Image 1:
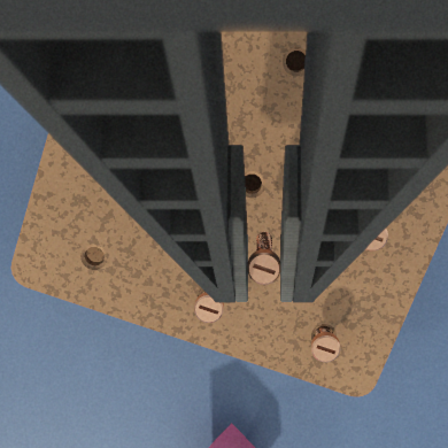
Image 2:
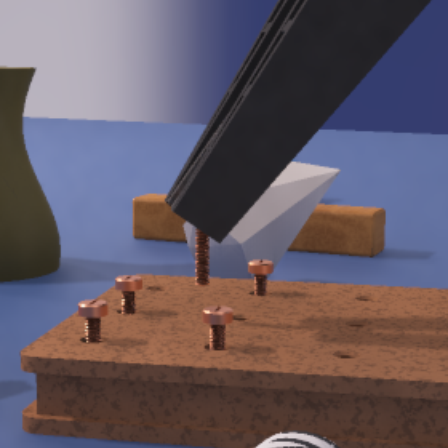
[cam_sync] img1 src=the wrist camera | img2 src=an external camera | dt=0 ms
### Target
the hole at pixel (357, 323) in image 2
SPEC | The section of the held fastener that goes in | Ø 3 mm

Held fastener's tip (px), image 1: (264, 238)
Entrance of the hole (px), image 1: (296, 61)
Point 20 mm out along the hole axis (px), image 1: (300, 74)
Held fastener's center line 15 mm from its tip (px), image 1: (264, 262)
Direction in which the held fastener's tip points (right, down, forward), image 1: [0.00, -0.35, 0.94]
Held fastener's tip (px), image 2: (202, 283)
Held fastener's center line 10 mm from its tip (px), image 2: (202, 235)
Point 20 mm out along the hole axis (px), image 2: (360, 227)
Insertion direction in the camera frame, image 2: [-0.01, 0.98, 0.20]
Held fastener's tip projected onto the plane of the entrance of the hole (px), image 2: (202, 321)
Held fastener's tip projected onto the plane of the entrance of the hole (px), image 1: (264, 227)
